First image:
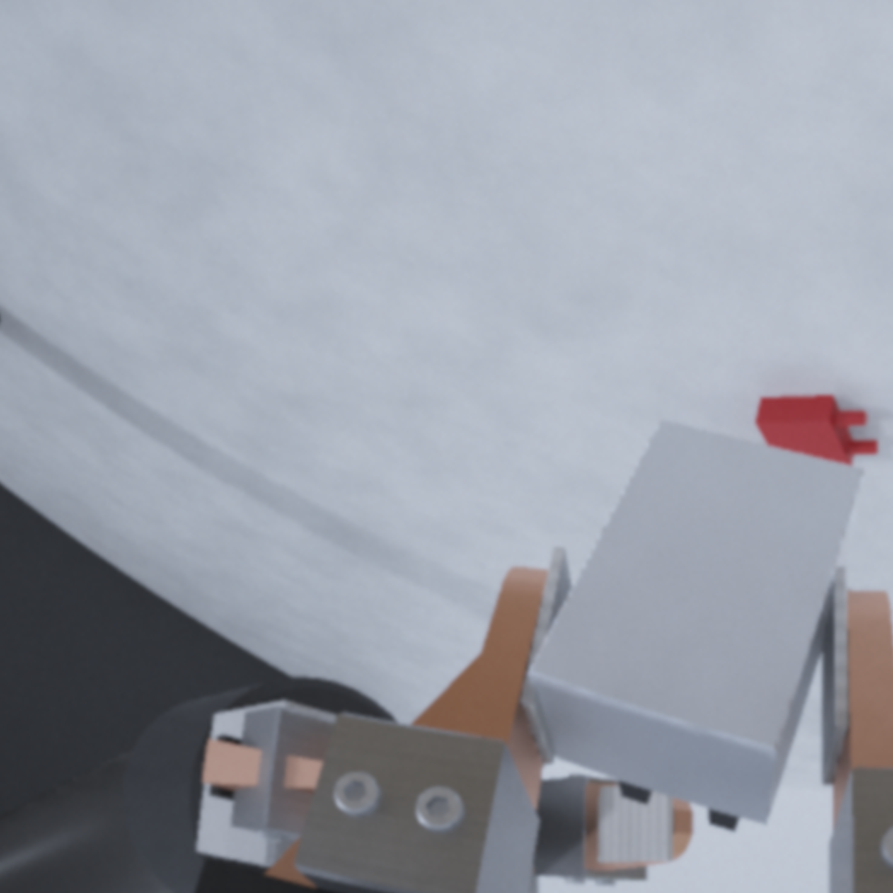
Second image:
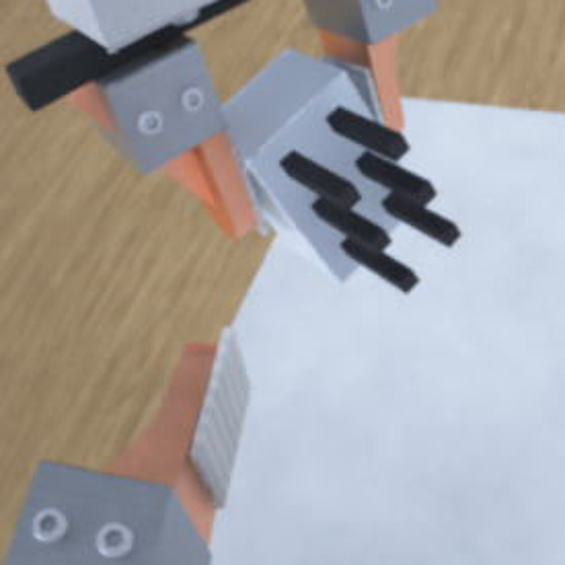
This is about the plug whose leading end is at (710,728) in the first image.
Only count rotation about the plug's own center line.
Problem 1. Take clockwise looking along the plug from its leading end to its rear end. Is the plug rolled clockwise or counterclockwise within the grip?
counterclockwise
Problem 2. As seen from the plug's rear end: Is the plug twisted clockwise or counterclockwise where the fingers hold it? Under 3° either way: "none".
clockwise
